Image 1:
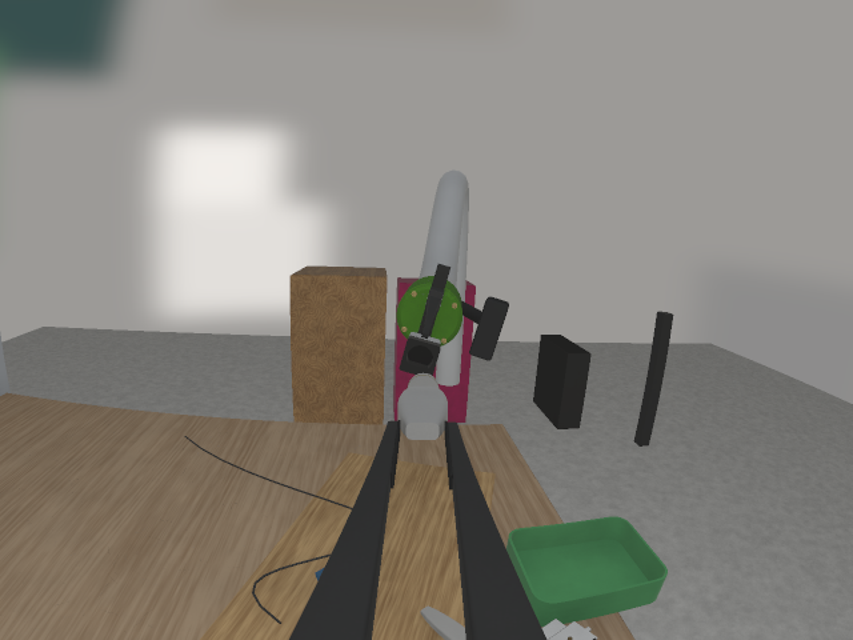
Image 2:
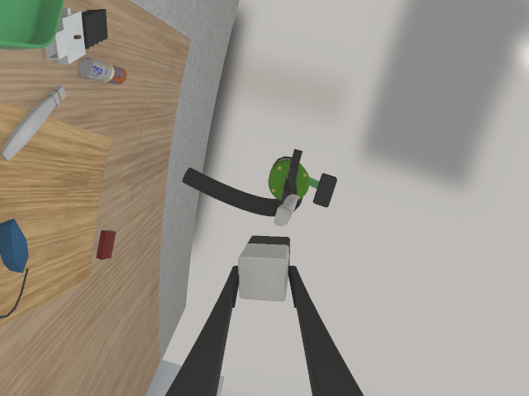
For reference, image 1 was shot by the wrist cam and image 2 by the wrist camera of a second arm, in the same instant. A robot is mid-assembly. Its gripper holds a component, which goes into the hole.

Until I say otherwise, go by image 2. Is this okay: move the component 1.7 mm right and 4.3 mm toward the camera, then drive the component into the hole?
No. That move goes the wrong way. Tilt the component's tail end 6° left, pivoting on its tip. Twist it 15° clockwise, as seen from its tail end. Shift the component 1.7 mm right and 4.3 mm away from the camera. Then push it straight in.
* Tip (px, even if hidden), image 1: (423, 387)
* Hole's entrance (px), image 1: (419, 358)
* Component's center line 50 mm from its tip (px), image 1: (422, 407)
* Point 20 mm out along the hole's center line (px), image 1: (418, 364)
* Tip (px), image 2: (280, 217)
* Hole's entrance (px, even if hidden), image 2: (270, 254)
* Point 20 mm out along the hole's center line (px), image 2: (274, 243)
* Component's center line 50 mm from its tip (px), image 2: (289, 205)
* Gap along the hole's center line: 69.0 mm
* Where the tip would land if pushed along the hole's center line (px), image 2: (269, 246)
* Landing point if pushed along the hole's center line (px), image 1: (426, 361)
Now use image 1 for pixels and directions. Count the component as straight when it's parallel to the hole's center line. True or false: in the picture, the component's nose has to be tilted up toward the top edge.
True
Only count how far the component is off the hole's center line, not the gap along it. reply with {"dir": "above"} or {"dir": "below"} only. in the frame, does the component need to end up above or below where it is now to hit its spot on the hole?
{"dir": "above"}
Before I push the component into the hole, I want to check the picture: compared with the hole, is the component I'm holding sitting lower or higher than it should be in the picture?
lower
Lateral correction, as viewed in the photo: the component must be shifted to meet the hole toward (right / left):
Left
